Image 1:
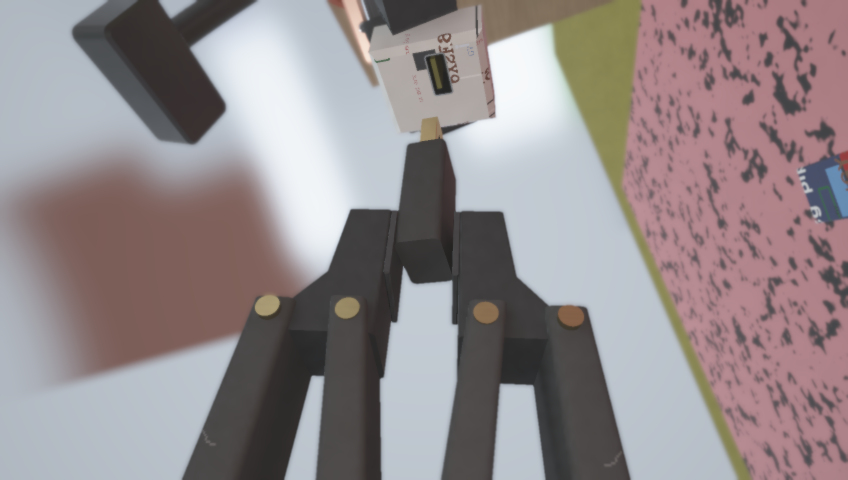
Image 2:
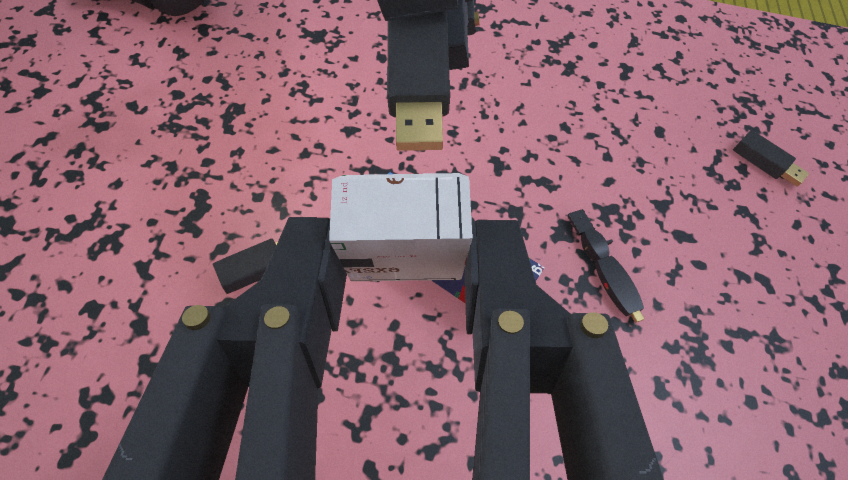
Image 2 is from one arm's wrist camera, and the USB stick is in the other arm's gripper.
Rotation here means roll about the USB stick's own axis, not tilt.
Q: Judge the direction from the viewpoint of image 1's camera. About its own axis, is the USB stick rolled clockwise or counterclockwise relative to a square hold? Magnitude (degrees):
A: counterclockwise, 12°

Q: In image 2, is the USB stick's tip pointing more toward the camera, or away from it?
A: toward

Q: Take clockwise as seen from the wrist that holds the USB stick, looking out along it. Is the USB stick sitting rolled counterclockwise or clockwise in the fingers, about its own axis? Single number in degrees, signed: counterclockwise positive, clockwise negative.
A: 12

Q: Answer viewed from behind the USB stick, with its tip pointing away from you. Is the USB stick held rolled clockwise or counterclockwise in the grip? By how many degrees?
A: counterclockwise, 12°
